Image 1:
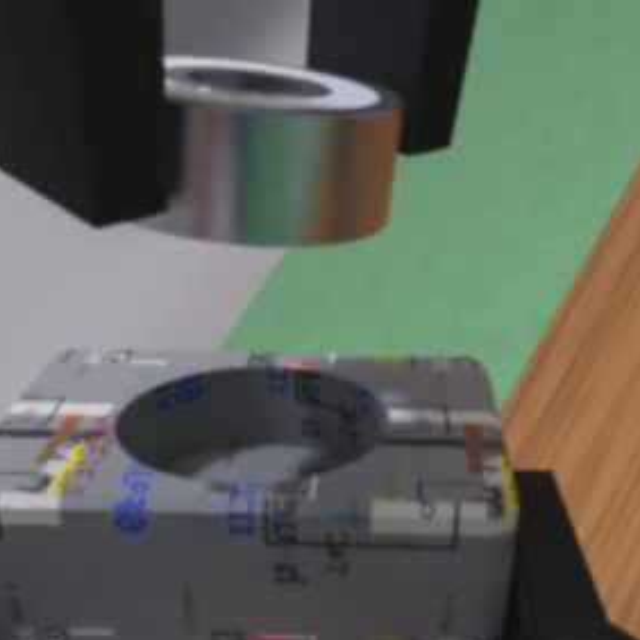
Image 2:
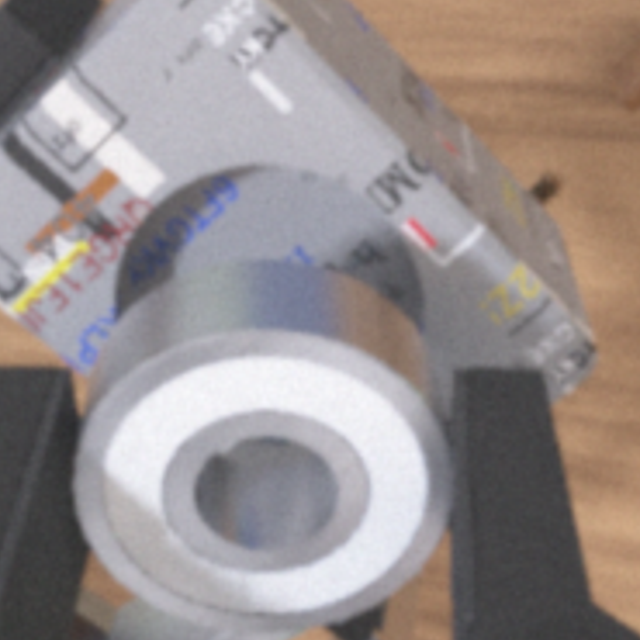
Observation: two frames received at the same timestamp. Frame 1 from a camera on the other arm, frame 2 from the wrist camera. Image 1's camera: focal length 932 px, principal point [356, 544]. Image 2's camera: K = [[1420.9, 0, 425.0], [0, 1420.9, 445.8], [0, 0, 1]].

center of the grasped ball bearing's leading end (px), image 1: [241, 200]
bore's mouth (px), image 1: [253, 418]
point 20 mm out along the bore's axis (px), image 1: [246, 274]
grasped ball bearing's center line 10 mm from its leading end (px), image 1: [245, 114]
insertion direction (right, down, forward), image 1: [-0.01, 0.84, 0.54]
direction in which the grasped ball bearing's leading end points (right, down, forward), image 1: [-0.11, 0.82, 0.56]
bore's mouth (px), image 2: [270, 312]
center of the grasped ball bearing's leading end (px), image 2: [266, 415]
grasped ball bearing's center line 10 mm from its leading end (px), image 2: [266, 472]
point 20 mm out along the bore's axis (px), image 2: [259, 391]
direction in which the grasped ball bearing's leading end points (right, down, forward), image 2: [-0.09, -0.59, 0.80]
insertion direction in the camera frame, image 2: [-0.03, -0.51, 0.86]
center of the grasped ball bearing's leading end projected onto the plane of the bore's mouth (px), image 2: [281, 299]
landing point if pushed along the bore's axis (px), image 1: [253, 411]
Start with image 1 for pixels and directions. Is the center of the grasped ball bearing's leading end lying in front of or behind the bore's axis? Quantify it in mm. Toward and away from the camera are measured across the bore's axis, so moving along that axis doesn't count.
2 mm behind
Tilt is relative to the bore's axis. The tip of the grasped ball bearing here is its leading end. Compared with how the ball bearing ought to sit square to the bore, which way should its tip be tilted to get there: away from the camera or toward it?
Toward it
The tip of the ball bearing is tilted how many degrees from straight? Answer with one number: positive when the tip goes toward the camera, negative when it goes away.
-2°
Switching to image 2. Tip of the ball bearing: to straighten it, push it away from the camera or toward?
Away
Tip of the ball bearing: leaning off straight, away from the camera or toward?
Toward
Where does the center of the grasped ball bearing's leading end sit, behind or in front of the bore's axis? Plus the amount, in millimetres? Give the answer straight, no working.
2 mm in front
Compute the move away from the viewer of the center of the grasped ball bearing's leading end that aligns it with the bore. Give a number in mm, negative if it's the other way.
2
